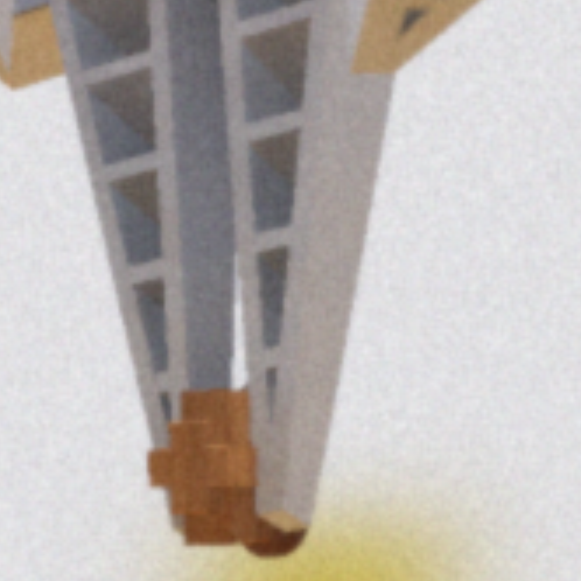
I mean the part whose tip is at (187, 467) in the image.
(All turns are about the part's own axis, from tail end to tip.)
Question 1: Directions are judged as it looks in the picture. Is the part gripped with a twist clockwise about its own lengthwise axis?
Yes

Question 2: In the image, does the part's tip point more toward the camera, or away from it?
Toward

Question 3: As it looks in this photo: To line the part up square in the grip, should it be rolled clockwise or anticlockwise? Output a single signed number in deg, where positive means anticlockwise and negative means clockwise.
8

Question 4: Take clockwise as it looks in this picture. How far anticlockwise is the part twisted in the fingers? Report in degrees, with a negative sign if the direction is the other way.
-8
